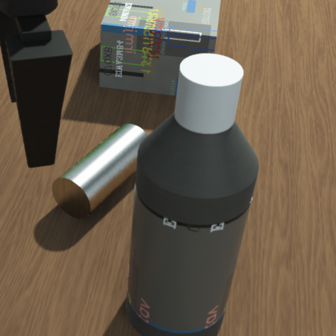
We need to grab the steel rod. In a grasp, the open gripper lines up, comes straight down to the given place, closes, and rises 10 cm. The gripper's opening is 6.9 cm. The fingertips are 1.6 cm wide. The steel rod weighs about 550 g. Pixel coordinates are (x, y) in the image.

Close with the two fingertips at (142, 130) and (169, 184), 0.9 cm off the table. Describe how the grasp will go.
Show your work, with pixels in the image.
Way in: clear.
The fingers overlap it by 2.1 cm from their tips.
They meet a corner or a slope.
That's too steep for friction to hold.
Answer: It slips out as the fingers close.
